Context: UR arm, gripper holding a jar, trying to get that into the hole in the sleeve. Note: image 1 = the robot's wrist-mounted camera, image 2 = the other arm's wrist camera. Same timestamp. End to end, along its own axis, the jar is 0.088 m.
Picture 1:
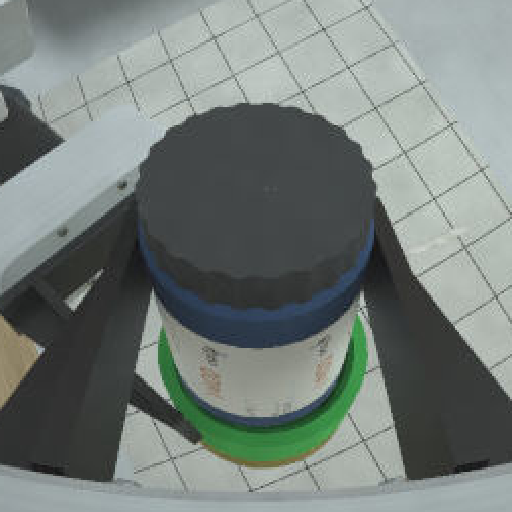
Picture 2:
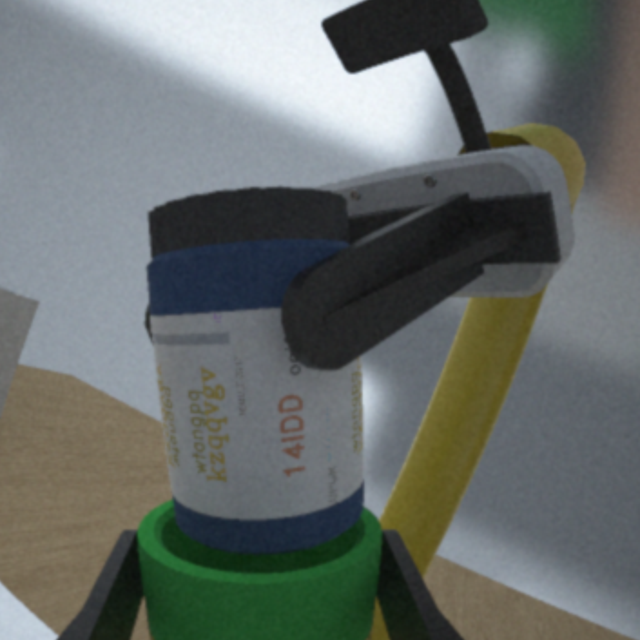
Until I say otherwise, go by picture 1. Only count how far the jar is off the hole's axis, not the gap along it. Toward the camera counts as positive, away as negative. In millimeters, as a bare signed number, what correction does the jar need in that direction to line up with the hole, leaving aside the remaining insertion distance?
-3

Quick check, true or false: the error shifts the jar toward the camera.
True

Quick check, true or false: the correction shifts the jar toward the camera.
False

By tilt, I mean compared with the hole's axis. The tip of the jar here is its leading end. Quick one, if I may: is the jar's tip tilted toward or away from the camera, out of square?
Toward

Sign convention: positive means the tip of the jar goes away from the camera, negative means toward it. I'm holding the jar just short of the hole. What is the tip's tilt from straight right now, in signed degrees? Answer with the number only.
-5

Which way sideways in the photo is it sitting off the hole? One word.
left
